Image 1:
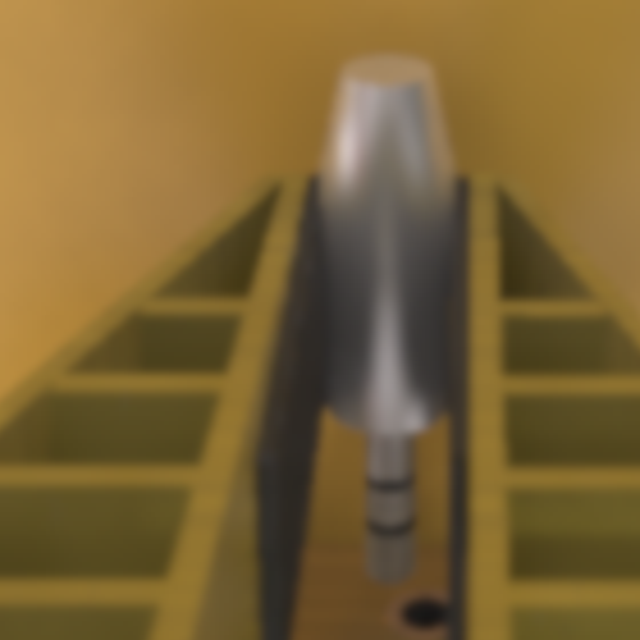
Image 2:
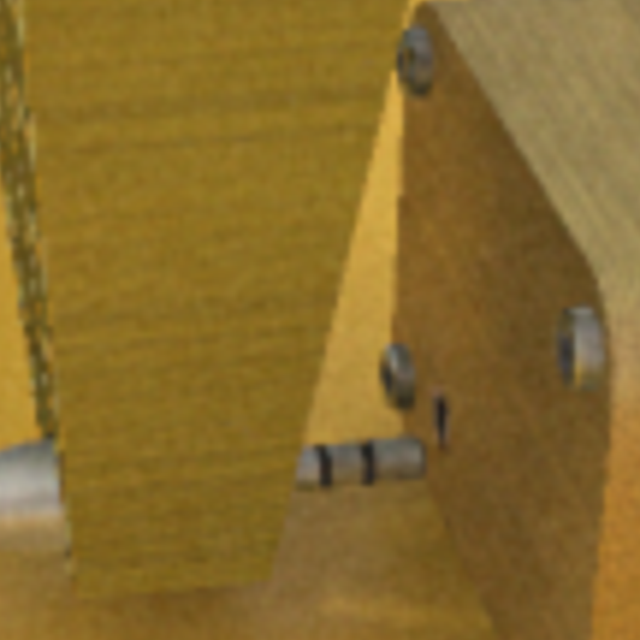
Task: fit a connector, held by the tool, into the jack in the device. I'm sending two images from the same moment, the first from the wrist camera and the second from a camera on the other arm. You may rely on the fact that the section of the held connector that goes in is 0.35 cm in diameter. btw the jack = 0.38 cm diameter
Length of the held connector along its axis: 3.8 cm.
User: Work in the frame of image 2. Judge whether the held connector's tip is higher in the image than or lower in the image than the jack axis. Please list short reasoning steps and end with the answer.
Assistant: Tip at [423, 456], jack at [441, 418]
Gap along the axis ≈ 2.0 mm
Pushed straight in, it lands at [448, 454]
Its miss has a component of 36.5 px down in the image
Scale that way ≈ 12.64 px/mm
Offset = 36.5 / 12.64 = 2.9 mm
Answer: lower
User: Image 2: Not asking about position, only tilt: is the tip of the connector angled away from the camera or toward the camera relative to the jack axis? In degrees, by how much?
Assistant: 0°
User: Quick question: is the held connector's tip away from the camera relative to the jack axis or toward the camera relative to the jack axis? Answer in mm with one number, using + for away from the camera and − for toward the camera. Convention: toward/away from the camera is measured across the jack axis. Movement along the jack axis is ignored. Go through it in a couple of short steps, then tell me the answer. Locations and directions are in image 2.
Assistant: Image 2: tip at [423, 456], jack at [441, 418]
Image 1: tip at [391, 573], jack at [426, 614]
Let g be the gap along the axis, d the offset away from image 2's camera, and s the offset downward in image 2
s ≈ 2.9 mm
In image 2 it looks 1.7 mm out along the axis: 0.97 g + 0.24 d = 1.7
In image 1 it looks -2.5 mm across the axis (right is positive): 0.86 d - 0.52 s = -2.5
Solving: g = 2.0 mm, d = -1.2 mm
Answer: -1.2
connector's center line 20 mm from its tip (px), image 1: [388, 321]
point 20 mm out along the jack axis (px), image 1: [426, 363]
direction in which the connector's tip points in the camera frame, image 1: [-0.01, 0.94, 0.33]
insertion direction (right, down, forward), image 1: [-0.01, 0.94, 0.35]
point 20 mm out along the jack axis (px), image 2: [193, 440]
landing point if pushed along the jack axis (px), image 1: [391, 598]
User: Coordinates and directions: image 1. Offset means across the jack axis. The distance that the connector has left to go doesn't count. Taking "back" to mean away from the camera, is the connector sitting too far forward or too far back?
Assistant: too far back
